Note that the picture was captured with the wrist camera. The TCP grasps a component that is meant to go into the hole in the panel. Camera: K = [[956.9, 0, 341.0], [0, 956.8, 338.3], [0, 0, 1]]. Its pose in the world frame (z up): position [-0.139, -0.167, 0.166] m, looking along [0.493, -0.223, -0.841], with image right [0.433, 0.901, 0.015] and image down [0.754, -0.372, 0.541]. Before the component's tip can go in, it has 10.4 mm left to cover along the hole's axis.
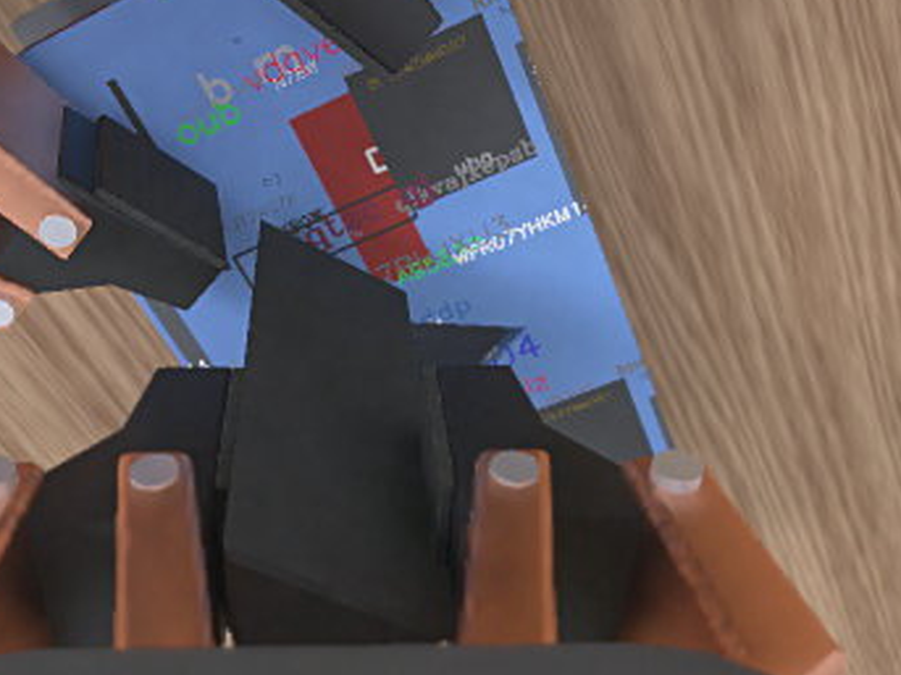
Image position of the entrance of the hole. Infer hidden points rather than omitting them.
(445, 360)
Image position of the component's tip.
(311, 290)
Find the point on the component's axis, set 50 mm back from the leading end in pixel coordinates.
(308, 525)
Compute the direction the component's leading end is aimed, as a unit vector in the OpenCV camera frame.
[-0.02, -0.55, 0.84]
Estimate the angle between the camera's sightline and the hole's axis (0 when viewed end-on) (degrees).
35°
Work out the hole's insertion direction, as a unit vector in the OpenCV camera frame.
[-0.01, -0.54, 0.84]
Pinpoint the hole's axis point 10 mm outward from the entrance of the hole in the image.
(451, 394)
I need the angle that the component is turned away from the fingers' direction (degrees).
1°
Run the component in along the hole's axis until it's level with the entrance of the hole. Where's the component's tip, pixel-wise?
(312, 258)
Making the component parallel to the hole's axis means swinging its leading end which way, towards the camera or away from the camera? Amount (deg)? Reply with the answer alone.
0°
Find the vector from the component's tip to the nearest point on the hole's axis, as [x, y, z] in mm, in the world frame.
[27.6, 11.6, 0.0]
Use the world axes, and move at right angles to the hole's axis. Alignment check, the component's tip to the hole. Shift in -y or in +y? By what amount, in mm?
+y, 12 mm
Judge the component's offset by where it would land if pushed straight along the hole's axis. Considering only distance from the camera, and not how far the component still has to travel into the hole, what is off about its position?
It is too close to the camera
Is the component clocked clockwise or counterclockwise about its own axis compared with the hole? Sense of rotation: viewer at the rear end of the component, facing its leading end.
Clockwise
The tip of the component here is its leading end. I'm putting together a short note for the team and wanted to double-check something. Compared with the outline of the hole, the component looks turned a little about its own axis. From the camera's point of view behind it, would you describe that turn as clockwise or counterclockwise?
Clockwise
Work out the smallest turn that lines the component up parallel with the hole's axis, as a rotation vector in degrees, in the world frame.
[0, 0, 0]
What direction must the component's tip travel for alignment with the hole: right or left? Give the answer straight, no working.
Right
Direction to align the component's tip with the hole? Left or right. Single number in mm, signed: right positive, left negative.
20
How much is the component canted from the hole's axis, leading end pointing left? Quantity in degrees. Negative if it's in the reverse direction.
0
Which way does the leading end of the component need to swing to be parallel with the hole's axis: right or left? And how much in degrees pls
0°
